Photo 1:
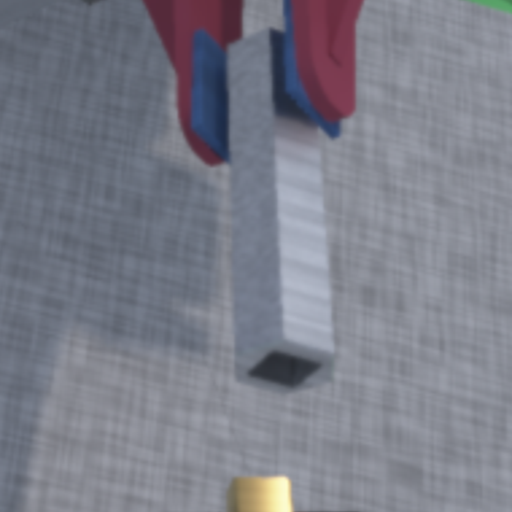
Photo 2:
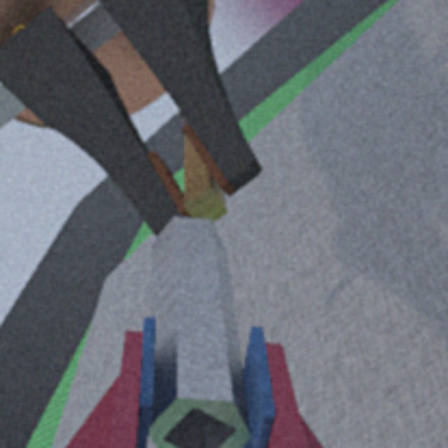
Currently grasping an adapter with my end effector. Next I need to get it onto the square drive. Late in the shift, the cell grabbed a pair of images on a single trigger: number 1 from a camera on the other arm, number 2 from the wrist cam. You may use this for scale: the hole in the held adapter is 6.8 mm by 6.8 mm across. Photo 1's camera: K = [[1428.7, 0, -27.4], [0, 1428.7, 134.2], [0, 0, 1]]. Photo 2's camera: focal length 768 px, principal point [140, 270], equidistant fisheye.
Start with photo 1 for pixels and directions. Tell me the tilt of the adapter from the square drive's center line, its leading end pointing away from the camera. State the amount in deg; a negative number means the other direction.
-6
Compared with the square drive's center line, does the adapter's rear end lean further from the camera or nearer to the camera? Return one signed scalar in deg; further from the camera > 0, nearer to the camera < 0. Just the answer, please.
6
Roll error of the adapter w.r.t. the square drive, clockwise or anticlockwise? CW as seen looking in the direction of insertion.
anticlockwise
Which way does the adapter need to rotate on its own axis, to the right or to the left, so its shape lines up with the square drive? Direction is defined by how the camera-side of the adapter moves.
left
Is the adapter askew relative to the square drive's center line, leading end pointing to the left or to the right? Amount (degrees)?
1° left
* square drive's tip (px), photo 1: [257, 487]
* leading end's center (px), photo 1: [284, 369]
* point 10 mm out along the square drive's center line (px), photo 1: [253, 403]
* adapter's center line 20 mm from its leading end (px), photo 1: [277, 229]
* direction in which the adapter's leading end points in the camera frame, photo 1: [-0.09, 0.78, -0.62]
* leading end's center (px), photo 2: [189, 246]
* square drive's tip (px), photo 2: [205, 208]
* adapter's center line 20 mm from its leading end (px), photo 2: [192, 308]
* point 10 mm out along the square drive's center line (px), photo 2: [207, 227]
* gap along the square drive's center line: 14.4 mm
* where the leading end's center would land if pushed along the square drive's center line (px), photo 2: [188, 217]
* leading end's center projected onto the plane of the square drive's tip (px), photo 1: [291, 488]
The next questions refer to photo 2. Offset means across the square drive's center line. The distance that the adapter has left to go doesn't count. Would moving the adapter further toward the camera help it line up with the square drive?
Yes
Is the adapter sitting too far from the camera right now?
Yes
